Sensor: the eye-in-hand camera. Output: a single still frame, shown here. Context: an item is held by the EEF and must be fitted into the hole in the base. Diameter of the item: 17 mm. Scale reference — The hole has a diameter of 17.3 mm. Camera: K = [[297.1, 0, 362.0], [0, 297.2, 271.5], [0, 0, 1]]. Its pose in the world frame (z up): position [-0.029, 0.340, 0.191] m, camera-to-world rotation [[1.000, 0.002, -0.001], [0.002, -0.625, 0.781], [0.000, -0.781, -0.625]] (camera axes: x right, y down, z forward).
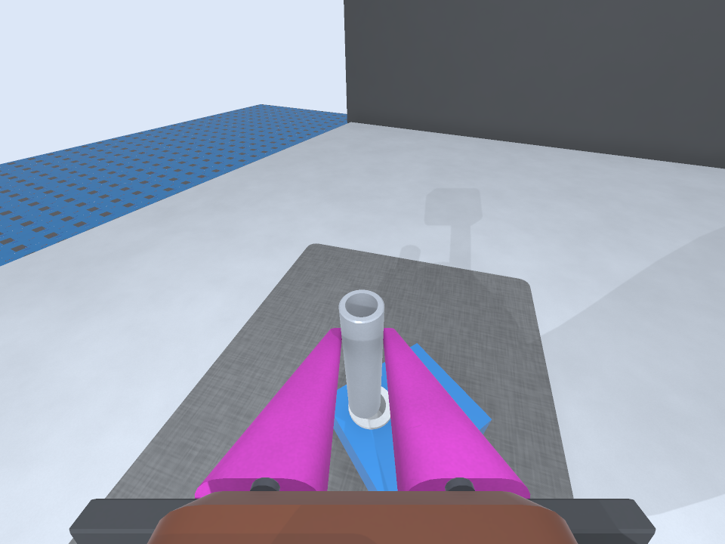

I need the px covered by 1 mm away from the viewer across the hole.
1.7
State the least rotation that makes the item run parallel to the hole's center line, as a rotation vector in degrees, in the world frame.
[-2, 1, 0]
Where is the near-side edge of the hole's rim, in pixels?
(370, 419)
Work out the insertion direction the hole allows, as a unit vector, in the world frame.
[0.00, 0.00, -1.00]
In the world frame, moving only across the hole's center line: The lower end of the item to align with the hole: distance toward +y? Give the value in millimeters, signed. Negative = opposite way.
5.1
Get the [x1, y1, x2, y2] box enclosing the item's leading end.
[348, 387, 380, 418]
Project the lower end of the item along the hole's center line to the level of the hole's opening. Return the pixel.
(364, 413)
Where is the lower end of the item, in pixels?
(364, 402)
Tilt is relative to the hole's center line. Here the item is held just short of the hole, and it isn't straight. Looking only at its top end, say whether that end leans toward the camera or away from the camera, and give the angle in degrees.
Toward the camera, 2°
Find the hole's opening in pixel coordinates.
(370, 404)
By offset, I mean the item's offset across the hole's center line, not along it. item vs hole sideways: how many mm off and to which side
3.6 mm, left
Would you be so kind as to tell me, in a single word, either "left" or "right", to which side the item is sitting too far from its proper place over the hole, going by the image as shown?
left
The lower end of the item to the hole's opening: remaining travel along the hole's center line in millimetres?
12.1 mm
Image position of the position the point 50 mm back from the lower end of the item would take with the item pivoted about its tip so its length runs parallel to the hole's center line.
(365, 343)
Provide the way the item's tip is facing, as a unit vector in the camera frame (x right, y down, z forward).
[0.02, 0.76, 0.65]
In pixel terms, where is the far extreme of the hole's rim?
(371, 390)
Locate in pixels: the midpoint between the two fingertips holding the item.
(362, 331)
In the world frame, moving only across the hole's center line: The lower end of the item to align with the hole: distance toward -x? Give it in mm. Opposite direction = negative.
-3.7
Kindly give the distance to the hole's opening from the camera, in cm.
18.7 cm
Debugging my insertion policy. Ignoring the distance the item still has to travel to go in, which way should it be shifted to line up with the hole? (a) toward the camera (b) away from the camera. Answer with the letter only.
b
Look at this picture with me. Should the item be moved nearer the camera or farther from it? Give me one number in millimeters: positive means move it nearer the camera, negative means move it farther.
-5.2 mm
